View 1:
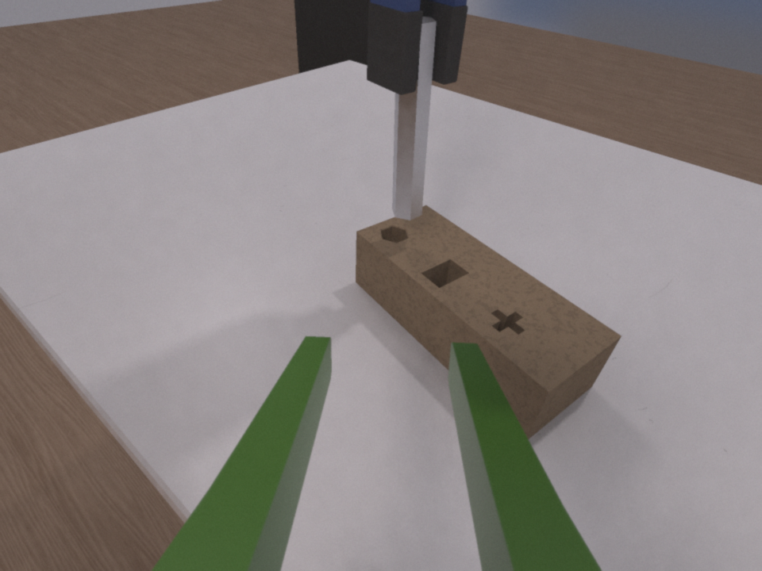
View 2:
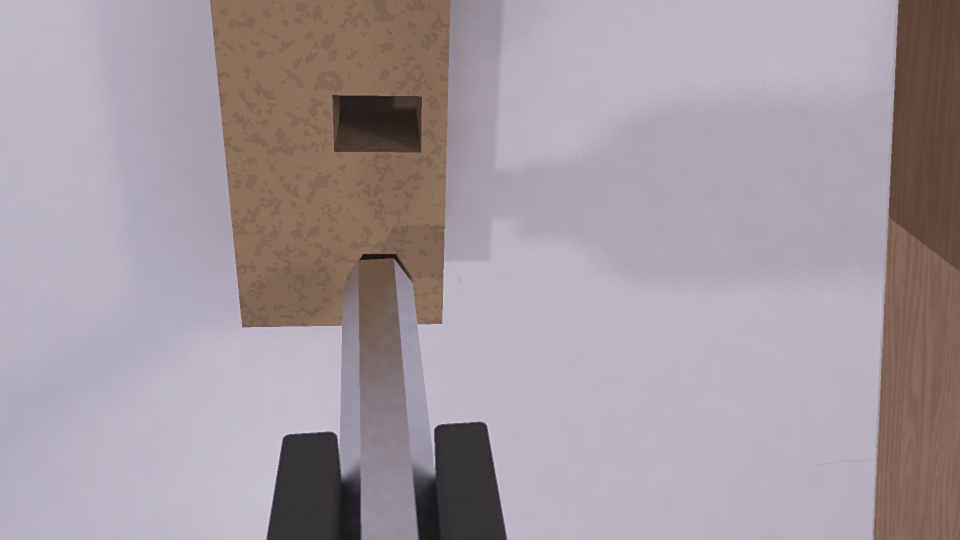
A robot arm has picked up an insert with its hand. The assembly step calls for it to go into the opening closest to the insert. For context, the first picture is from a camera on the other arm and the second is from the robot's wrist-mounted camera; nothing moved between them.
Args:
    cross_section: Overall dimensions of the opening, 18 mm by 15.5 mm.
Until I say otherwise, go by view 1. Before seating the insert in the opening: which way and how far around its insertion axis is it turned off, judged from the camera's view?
counterclockwise 3°
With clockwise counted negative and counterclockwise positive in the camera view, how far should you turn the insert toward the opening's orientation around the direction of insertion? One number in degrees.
-3°
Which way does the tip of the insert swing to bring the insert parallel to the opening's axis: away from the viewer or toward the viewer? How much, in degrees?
0 degrees
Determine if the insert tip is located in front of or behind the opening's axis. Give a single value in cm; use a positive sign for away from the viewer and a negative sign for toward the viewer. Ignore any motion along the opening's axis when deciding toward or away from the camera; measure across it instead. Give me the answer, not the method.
-0.6
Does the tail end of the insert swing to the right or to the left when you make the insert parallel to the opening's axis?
right
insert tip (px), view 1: (406, 212)
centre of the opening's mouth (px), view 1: (394, 233)
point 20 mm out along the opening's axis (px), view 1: (396, 205)
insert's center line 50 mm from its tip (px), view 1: (411, 125)
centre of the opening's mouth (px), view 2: (379, 279)
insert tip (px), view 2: (377, 285)
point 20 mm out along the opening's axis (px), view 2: (379, 315)
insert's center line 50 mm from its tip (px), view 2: (383, 407)
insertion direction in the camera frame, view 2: [-0.10, -0.46, 0.88]
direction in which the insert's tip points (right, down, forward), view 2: [-0.13, -0.48, 0.87]
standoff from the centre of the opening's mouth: 2.0 cm
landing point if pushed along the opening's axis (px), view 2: (378, 251)
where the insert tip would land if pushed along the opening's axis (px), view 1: (403, 240)
